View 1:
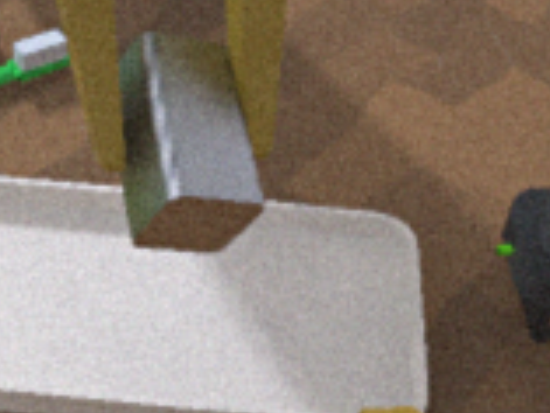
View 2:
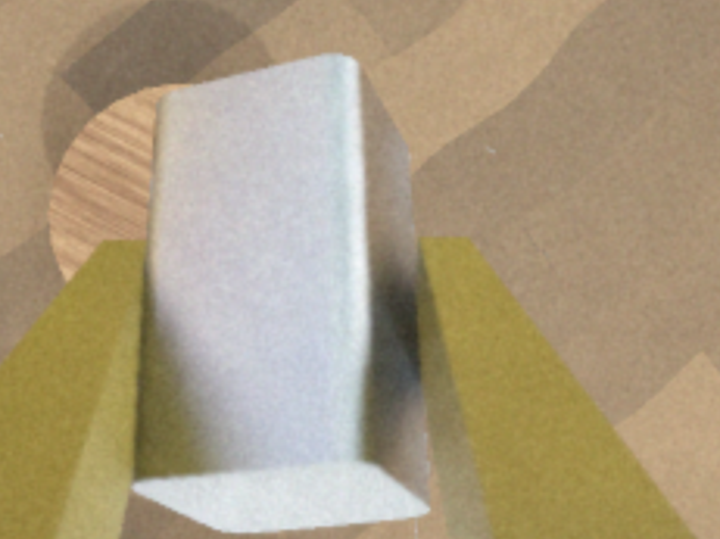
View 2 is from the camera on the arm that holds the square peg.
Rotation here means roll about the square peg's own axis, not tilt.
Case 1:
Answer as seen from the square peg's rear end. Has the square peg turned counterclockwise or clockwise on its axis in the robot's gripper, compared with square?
counterclockwise

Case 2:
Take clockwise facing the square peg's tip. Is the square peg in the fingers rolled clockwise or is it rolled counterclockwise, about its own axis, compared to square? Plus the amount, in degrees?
clockwise, 21°

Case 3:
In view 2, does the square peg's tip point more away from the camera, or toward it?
away

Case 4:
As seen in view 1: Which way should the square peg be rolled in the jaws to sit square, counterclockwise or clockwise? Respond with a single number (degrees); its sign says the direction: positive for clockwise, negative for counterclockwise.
-21

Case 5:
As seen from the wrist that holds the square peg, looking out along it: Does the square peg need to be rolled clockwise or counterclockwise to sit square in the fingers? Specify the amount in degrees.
clockwise, 21°
